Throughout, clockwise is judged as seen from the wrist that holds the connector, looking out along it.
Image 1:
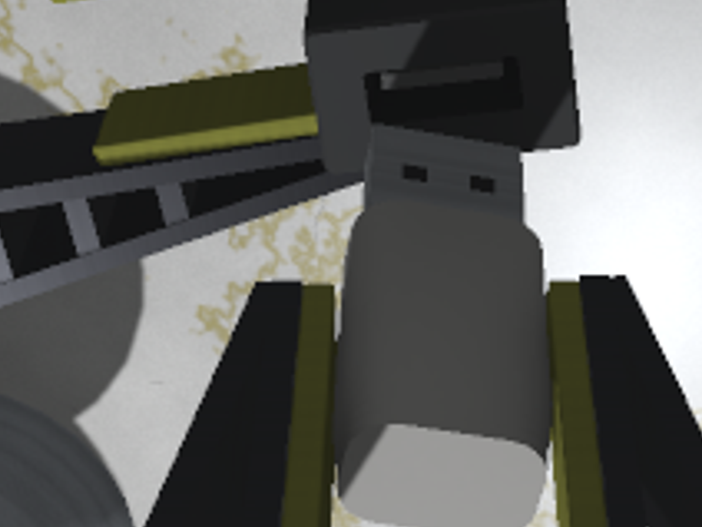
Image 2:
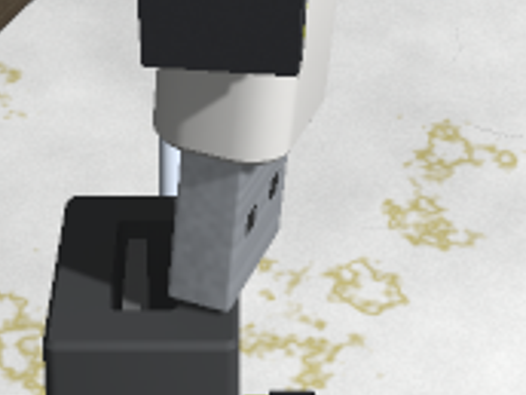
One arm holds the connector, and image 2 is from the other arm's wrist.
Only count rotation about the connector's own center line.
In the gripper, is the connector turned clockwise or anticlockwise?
clockwise
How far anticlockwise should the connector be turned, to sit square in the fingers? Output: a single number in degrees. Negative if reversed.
12
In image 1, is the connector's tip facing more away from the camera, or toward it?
away
